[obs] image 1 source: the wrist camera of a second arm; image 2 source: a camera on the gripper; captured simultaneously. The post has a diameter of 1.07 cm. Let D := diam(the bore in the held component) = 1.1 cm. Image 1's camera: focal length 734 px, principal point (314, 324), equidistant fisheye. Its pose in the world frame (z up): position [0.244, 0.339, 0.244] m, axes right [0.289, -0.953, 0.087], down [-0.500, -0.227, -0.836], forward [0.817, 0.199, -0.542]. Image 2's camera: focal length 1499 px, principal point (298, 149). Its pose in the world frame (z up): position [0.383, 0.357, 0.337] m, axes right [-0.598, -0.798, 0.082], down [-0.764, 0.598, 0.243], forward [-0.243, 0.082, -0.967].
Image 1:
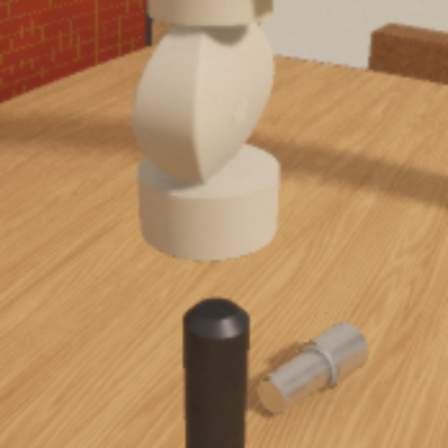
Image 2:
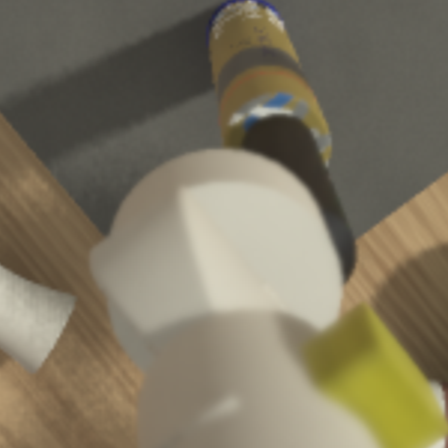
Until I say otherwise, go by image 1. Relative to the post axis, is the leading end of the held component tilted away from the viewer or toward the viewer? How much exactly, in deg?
Away, 3°
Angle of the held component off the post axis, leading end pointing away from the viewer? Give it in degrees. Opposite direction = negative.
3
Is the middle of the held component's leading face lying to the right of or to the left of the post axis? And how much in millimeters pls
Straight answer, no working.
Left, 1.5 mm
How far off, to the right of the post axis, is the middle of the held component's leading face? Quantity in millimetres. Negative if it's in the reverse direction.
-1.5
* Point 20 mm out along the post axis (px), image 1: (219, 189)
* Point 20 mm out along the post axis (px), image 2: (329, 327)
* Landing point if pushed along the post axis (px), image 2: (215, 227)
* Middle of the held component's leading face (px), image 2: (218, 253)
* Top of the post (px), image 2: (310, 261)
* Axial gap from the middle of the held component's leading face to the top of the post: 8.8 mm
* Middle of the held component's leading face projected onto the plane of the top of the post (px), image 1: (207, 274)
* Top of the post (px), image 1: (216, 308)
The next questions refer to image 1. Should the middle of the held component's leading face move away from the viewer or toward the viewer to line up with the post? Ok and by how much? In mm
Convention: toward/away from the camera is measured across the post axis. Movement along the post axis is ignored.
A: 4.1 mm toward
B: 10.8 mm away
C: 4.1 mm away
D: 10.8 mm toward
D
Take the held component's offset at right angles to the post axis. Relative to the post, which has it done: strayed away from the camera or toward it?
away
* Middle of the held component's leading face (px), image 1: (208, 226)
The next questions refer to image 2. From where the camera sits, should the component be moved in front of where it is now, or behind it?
behind
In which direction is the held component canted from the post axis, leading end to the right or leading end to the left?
Left
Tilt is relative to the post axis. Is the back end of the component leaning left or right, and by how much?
Right, 2°
